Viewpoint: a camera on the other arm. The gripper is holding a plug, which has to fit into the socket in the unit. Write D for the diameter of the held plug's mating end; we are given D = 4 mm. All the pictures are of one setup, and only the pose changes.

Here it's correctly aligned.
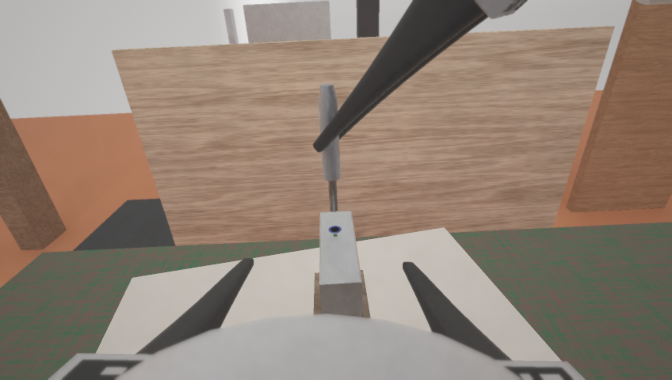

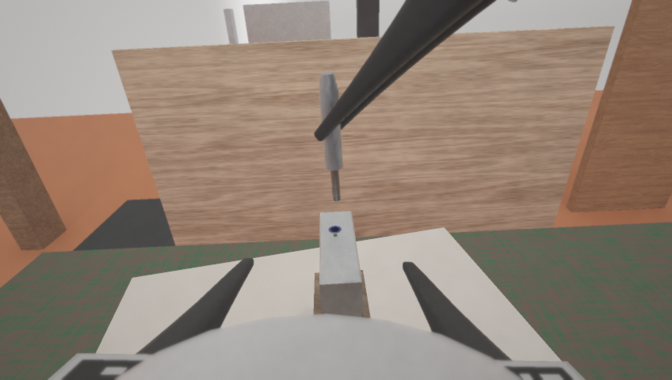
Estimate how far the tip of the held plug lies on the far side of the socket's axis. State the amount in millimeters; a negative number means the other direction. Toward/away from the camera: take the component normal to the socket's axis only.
2.7
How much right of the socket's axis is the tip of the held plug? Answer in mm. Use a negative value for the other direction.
1.6
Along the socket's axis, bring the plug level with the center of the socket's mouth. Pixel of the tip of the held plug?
x=338, y=226

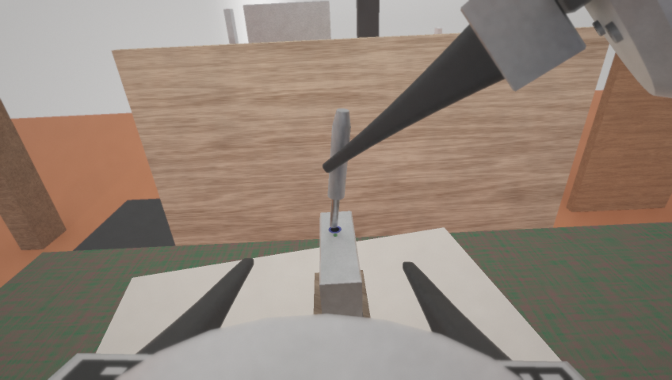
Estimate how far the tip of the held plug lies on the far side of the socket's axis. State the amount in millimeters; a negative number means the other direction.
1.5
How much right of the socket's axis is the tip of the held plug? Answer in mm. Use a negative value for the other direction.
-0.6
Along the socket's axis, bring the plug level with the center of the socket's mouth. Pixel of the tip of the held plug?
x=333, y=227

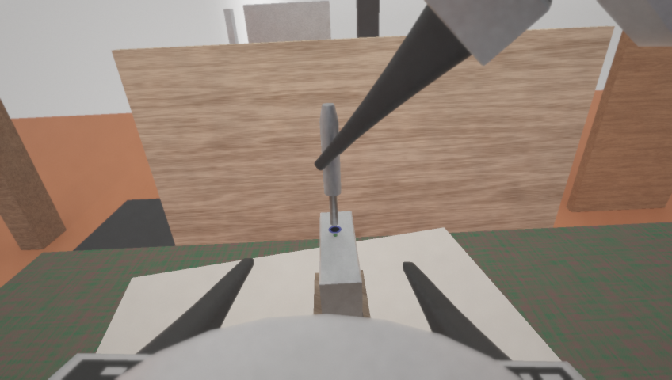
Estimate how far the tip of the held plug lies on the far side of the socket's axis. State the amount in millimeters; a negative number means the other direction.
0.1
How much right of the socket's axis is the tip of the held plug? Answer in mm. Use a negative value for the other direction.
-0.1
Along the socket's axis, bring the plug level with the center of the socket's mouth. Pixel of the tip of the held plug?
x=334, y=229

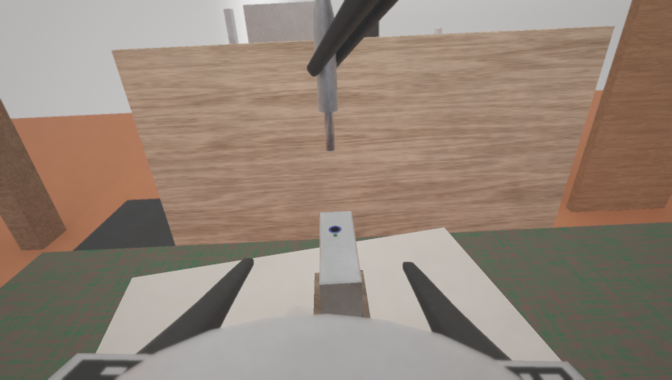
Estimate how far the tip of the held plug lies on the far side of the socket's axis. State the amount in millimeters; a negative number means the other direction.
0.0
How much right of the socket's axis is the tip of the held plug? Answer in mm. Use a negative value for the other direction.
0.0
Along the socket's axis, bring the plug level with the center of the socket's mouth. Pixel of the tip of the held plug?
x=334, y=229

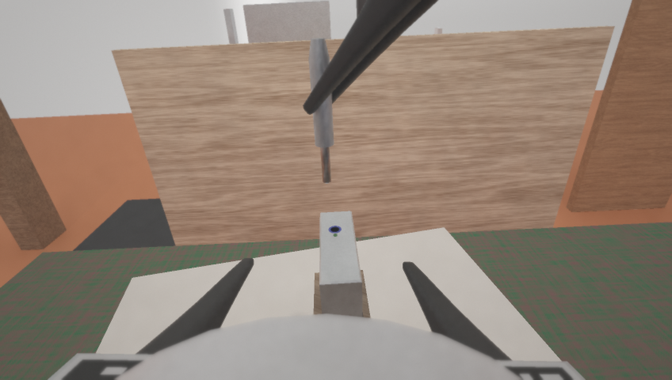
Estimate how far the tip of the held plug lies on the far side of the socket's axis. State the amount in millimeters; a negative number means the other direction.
-3.1
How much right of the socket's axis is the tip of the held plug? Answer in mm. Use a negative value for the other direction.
-2.4
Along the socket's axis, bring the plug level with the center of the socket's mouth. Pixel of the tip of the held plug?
x=330, y=233
